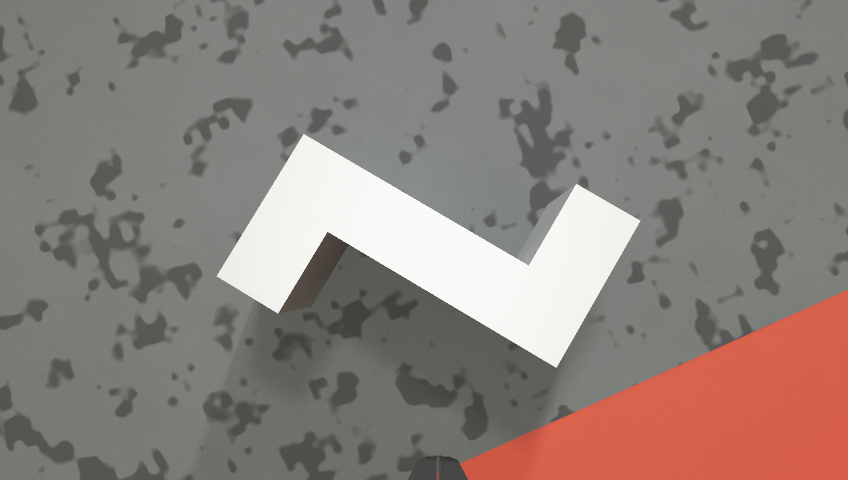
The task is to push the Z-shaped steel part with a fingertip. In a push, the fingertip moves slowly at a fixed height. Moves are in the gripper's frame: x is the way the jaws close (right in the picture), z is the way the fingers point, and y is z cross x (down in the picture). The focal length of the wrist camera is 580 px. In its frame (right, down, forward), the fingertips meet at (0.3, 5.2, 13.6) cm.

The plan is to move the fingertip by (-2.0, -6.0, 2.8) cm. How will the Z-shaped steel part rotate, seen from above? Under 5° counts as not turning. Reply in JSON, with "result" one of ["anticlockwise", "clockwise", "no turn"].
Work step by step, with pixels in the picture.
The push goes from (437, 462) to (353, 184).
In the picture, it goes mostly up.
The center of mass is at (428, 252).
The push's line passes left of the center of mass.
Pushing up, left of the center of mass, turns it clockwise.
Answer: {"result": "clockwise"}
